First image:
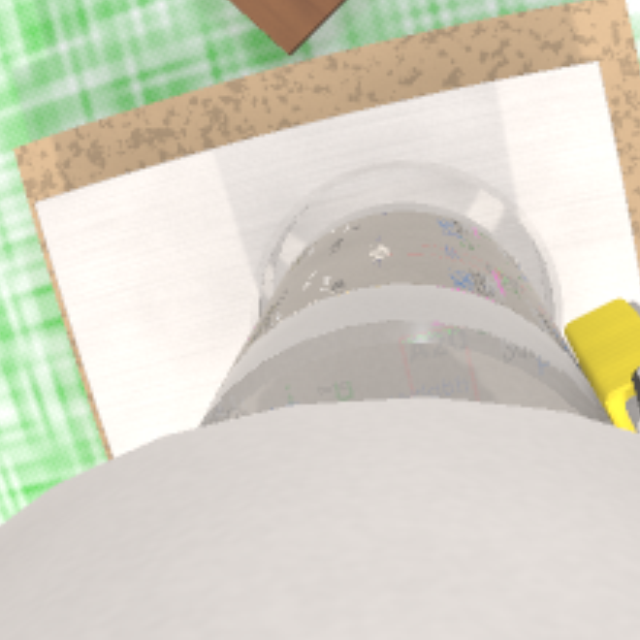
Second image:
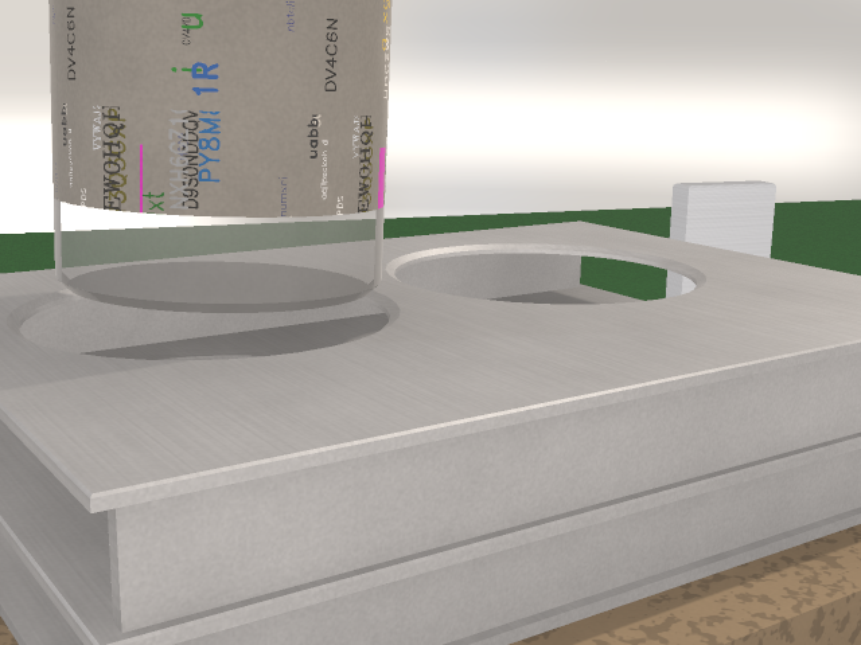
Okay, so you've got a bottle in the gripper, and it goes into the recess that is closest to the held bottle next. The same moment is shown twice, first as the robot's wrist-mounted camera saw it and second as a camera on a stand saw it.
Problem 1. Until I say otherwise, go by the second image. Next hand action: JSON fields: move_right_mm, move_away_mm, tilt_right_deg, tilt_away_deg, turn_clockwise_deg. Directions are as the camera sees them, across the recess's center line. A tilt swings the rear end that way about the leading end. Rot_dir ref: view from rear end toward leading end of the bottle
{"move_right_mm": -2.6, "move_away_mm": -0.4, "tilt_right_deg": -2, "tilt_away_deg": -2, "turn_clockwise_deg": 0}

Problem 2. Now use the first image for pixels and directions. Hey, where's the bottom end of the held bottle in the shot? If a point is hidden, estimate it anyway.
(405, 333)

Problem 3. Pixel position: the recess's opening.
(406, 318)

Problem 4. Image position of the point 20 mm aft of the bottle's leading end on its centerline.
(405, 358)

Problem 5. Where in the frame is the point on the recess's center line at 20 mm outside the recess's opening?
(404, 337)

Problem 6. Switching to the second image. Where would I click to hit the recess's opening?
(209, 309)

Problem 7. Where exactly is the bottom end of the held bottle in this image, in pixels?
(222, 284)

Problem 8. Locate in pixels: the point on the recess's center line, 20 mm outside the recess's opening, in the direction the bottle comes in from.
(206, 206)

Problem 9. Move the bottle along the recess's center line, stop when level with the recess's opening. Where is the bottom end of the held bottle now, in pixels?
(222, 309)

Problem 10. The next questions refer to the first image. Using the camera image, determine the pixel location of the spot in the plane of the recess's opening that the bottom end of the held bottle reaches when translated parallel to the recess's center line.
(405, 329)
